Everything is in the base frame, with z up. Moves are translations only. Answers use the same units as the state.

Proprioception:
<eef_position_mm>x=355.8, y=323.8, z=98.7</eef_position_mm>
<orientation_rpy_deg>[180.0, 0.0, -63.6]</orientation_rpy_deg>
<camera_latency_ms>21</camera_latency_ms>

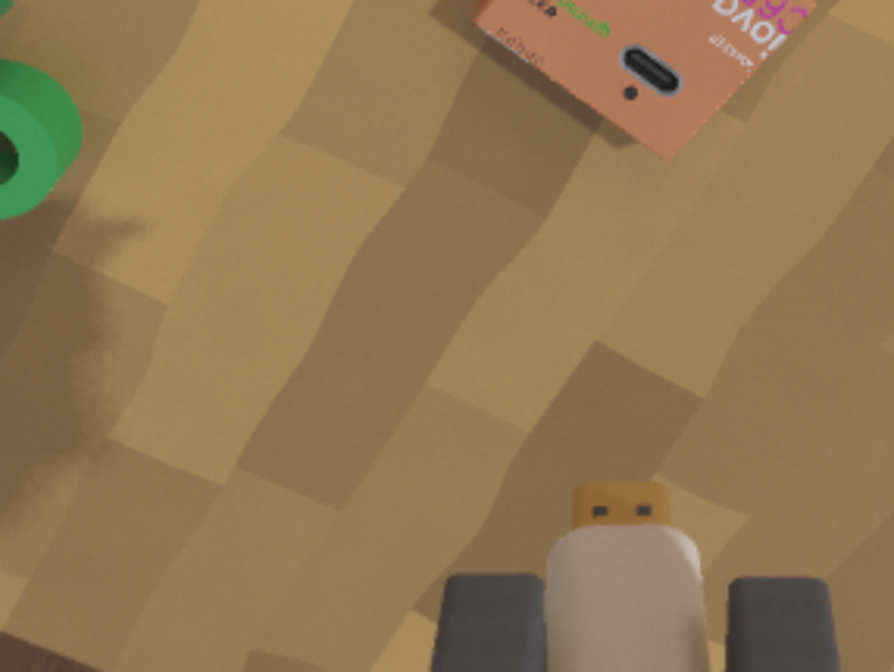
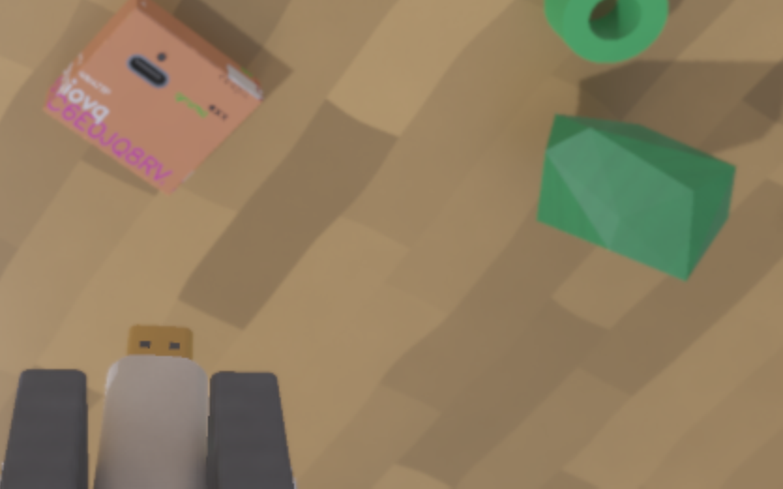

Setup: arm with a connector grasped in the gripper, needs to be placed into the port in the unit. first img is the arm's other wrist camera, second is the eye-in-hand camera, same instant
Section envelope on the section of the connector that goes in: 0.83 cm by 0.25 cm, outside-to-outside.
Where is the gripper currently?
x=355.8, y=323.8, z=98.7
